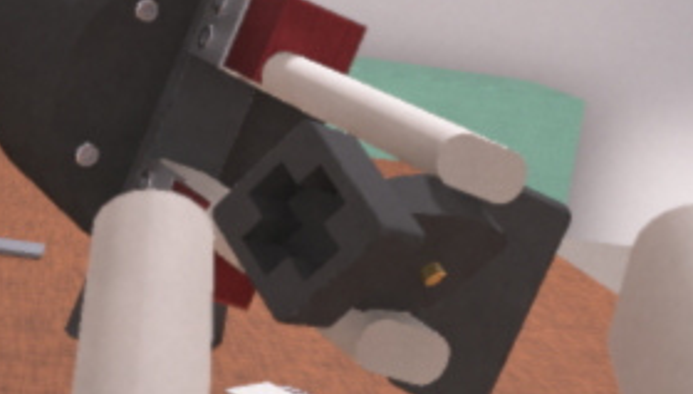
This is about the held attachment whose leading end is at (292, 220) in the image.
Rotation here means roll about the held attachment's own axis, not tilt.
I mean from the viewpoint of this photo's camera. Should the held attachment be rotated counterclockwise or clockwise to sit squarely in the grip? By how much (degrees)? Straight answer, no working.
counterclockwise, 27°
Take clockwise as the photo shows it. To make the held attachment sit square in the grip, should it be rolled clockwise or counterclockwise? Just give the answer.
counterclockwise
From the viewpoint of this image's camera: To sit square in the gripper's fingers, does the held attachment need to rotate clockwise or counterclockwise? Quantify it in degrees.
counterclockwise, 27°
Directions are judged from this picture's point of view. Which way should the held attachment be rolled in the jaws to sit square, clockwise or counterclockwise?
counterclockwise
